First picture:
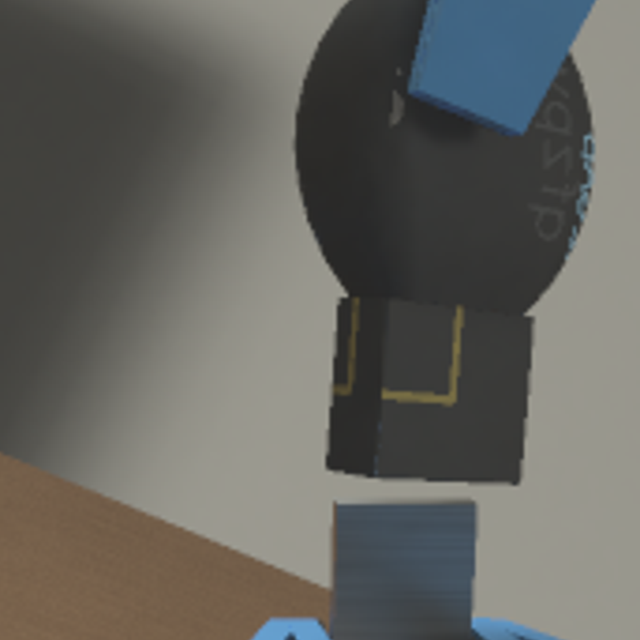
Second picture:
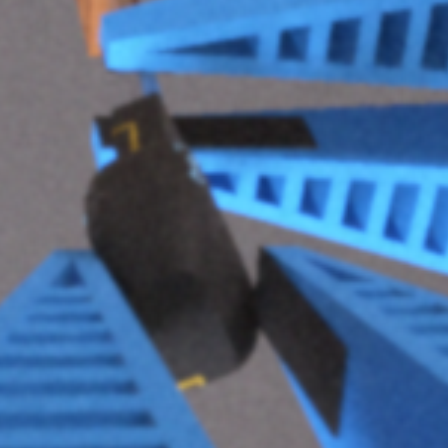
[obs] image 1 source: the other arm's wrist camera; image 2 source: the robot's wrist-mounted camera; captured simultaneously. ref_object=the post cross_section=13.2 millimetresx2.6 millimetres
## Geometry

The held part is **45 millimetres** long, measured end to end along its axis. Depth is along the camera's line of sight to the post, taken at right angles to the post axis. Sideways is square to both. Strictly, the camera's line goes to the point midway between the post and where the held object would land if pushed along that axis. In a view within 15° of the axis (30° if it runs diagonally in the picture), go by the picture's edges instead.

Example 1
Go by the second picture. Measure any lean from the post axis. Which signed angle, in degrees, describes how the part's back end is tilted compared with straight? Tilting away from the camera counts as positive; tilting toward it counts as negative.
-6°
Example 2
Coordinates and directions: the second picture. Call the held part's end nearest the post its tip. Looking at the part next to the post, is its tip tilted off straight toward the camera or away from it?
Its tip is tilted off away from the camera.
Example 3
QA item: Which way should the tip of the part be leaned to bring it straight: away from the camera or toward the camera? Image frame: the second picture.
The tip should be leaned 6° toward the camera.
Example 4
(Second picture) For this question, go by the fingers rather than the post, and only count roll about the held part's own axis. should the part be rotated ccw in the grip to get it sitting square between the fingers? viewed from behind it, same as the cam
no
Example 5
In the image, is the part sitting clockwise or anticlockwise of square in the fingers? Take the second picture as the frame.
anticlockwise
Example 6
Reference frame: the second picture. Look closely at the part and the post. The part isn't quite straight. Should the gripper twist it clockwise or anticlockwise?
clockwise
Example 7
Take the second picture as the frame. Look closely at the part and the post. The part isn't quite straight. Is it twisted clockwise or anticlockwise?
anticlockwise
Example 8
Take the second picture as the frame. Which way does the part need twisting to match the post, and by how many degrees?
Clockwise, 27°
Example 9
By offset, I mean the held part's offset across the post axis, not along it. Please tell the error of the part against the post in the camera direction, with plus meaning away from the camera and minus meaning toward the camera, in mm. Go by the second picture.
-1.7 mm
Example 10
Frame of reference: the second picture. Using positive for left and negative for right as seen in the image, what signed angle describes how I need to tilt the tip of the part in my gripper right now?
3°
